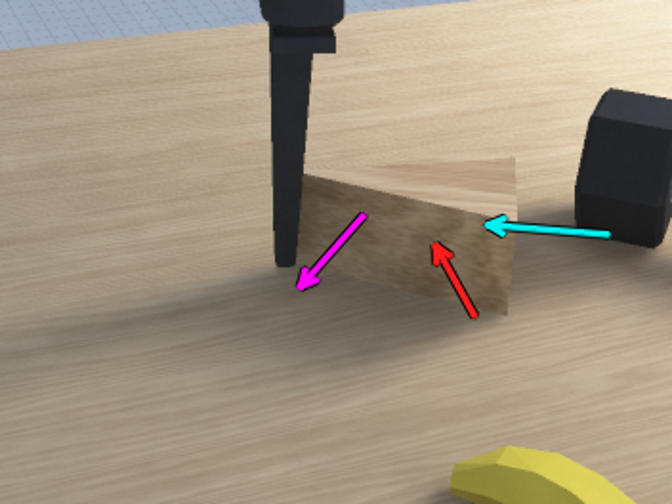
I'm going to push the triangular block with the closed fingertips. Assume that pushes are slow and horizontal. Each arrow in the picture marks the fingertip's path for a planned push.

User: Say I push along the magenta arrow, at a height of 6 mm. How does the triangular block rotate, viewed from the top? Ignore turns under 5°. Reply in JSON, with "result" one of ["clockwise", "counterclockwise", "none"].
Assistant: {"result": "counterclockwise"}
